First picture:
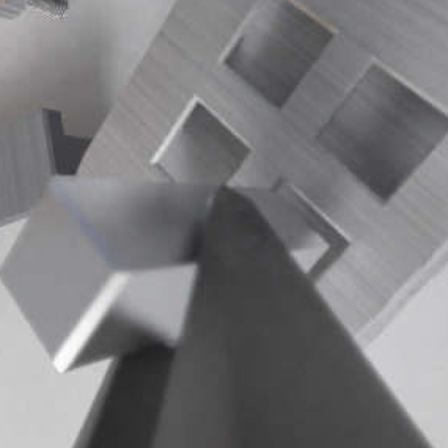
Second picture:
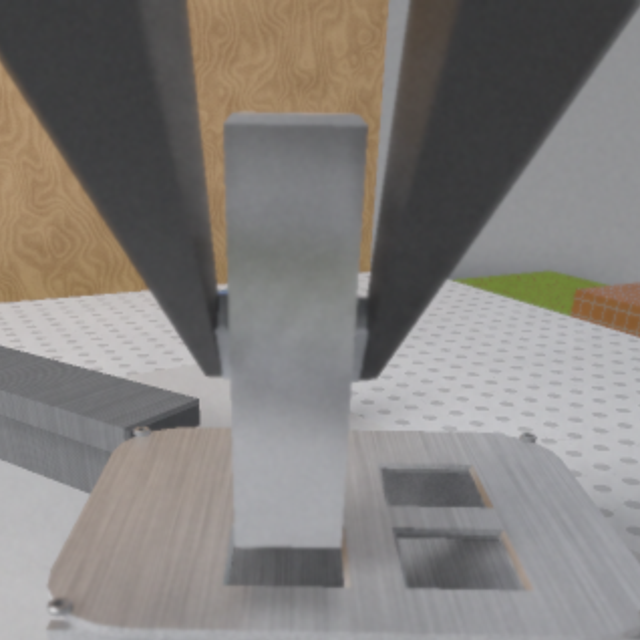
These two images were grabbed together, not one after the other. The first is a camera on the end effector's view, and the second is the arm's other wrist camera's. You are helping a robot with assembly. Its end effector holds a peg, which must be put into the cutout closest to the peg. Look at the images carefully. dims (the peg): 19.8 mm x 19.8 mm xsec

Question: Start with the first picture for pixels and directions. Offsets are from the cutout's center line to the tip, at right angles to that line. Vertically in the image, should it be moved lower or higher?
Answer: Higher
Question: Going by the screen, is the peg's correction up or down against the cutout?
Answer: The correction is up on the screen.
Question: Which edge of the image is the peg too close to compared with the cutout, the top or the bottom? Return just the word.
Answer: bottom
